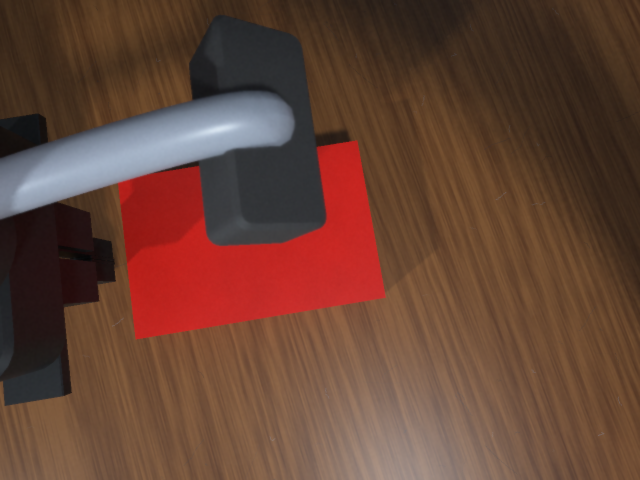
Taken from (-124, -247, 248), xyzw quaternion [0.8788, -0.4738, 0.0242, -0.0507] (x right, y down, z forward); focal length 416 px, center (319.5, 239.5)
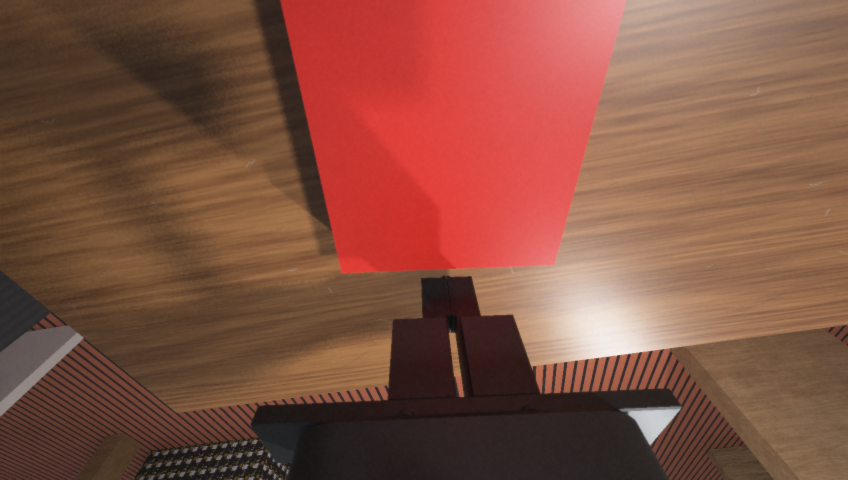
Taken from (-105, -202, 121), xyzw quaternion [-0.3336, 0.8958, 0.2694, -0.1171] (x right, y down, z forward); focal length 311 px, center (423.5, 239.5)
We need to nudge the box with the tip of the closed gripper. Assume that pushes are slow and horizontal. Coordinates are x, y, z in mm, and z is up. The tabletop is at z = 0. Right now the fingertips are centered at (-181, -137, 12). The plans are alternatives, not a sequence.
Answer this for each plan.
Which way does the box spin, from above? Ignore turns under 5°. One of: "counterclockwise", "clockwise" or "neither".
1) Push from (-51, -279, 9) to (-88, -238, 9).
neither
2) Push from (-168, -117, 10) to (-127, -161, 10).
clockwise
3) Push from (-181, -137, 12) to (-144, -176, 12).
neither
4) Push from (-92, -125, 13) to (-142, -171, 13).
counterclockwise
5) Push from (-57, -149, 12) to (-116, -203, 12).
clockwise
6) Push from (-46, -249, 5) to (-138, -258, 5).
clockwise
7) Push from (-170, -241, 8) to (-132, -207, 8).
neither
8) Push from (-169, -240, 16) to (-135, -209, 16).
neither
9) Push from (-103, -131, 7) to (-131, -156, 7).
counterclockwise
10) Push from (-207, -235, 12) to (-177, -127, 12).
clockwise
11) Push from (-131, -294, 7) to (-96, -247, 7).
counterclockwise
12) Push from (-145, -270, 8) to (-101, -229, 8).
counterclockwise
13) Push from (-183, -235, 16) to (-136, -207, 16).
neither
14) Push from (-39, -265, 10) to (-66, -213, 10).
counterclockwise
